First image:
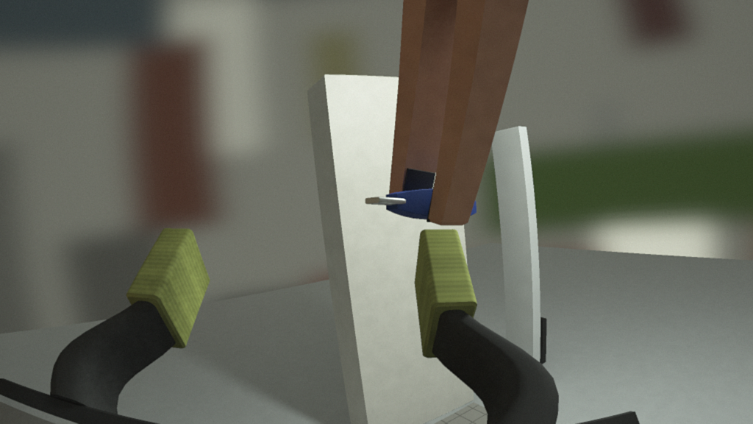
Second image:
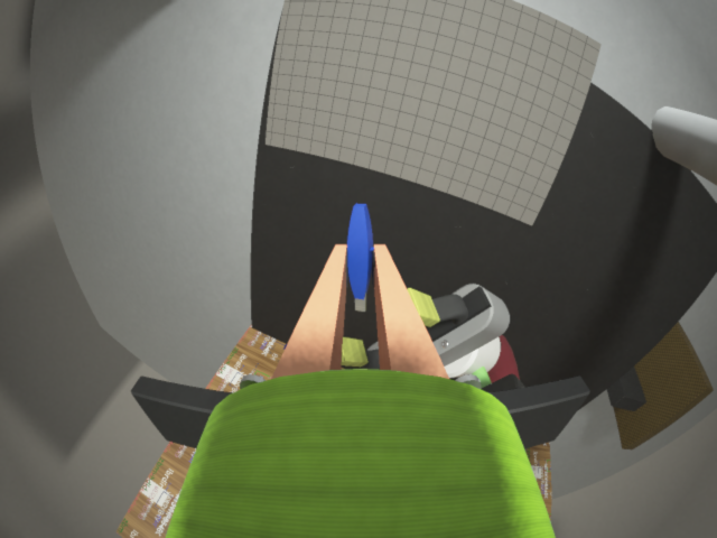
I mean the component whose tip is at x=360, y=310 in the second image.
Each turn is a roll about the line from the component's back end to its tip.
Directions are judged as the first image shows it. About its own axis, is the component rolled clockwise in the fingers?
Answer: no

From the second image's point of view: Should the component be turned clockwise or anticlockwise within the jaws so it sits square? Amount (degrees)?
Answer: 15.9° anticlockwise

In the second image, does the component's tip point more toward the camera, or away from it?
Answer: away

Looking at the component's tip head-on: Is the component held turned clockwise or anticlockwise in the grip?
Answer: anticlockwise
